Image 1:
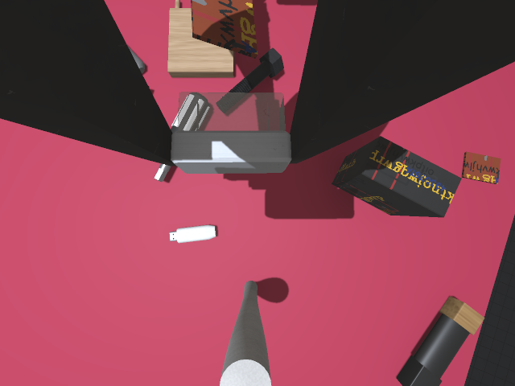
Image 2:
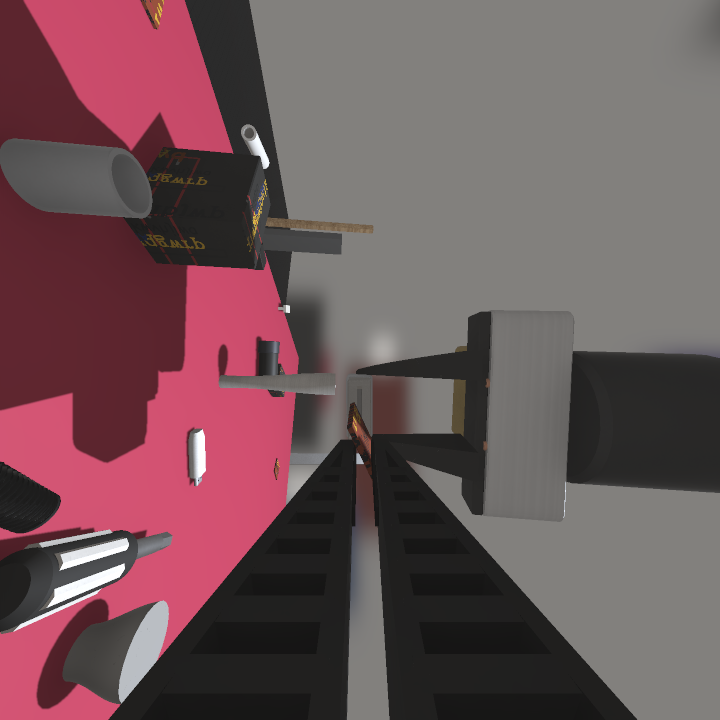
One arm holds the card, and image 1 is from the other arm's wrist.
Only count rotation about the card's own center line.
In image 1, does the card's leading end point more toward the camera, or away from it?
toward
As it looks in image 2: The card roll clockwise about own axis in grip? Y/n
no
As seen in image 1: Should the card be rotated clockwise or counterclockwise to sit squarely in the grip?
counterclockwise
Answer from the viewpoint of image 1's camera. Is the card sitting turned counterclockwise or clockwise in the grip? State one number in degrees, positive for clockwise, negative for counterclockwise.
25
